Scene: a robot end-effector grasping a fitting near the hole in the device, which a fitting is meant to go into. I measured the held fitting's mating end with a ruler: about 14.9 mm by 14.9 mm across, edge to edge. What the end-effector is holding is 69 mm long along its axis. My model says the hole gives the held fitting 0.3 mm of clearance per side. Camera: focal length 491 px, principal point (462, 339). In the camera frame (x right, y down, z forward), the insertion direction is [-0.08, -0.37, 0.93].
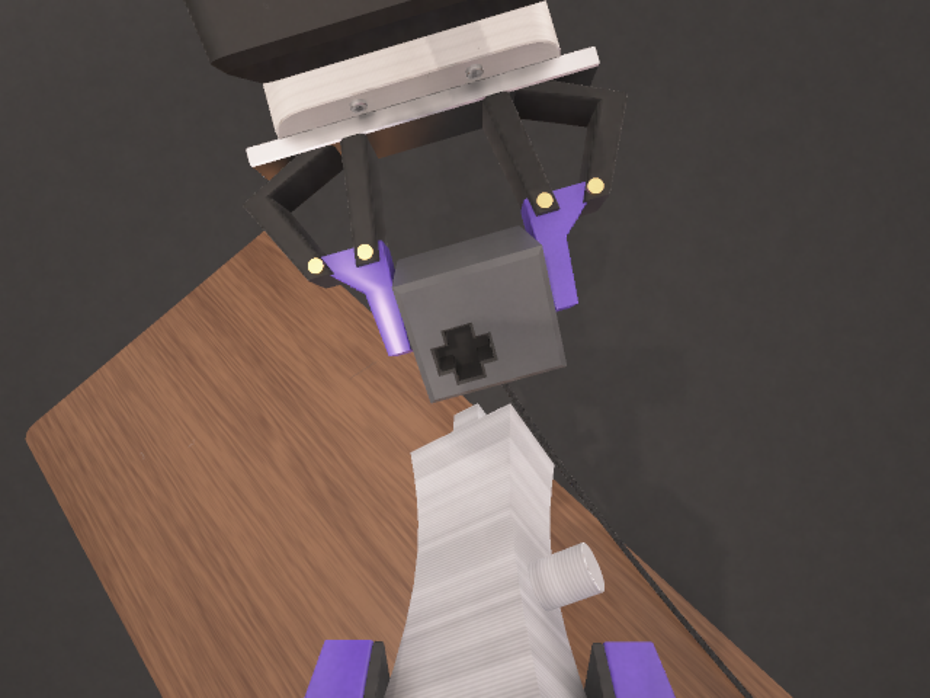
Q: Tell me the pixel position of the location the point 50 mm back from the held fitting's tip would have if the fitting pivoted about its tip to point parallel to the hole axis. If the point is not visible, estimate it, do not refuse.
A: (519, 608)
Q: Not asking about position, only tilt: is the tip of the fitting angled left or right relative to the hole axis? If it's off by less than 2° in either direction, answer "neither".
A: Right
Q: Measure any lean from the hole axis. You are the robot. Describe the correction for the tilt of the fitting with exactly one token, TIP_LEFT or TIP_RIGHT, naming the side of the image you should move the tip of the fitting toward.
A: TIP_LEFT
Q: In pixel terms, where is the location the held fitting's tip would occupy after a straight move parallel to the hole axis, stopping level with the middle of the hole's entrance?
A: (473, 390)
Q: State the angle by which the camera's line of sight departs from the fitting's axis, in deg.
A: 39°
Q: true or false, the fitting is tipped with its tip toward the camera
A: true
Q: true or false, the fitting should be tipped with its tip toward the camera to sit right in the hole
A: false
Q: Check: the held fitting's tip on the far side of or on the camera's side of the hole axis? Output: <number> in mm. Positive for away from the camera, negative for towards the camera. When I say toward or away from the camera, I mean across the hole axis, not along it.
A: +11.6
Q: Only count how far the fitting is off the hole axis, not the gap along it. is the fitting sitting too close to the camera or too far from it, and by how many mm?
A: too far from the camera, 11.6 mm
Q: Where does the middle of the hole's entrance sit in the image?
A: (464, 354)
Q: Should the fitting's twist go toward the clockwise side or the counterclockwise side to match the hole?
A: clockwise
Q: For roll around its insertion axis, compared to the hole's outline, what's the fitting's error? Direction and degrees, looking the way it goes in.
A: Counterclockwise 18°
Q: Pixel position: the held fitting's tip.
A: (481, 429)
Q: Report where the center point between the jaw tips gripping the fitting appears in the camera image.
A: (487, 668)
